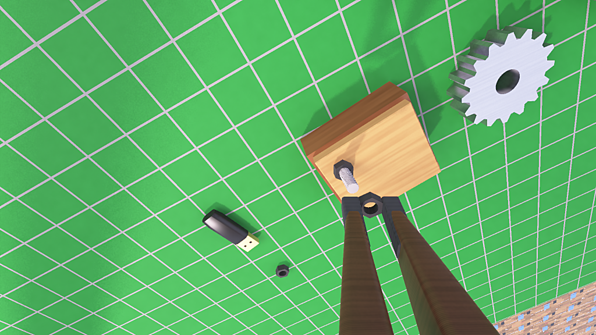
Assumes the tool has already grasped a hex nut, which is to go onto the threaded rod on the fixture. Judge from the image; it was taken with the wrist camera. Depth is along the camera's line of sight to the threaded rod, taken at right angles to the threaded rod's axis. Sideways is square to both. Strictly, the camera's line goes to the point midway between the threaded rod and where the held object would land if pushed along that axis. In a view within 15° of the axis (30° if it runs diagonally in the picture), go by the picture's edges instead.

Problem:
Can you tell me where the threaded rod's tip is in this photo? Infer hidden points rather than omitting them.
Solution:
(353, 188)
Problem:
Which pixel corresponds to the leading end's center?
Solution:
(368, 201)
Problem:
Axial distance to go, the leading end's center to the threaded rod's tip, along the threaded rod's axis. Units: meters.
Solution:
0.0115 m
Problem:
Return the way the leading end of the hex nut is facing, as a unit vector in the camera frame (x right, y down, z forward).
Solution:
[0.05, -0.49, 0.87]
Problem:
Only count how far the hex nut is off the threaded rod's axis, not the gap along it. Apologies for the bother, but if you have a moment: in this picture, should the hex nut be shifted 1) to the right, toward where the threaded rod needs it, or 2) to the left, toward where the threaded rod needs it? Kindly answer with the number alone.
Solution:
2
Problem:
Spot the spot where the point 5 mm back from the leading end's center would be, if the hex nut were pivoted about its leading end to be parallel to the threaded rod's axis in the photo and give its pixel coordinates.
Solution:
(372, 208)
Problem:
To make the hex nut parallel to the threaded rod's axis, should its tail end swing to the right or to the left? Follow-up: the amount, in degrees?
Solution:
right, 9°
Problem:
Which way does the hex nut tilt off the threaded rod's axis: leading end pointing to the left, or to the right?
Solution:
right
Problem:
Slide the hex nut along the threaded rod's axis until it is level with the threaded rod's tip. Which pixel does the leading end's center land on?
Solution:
(360, 187)
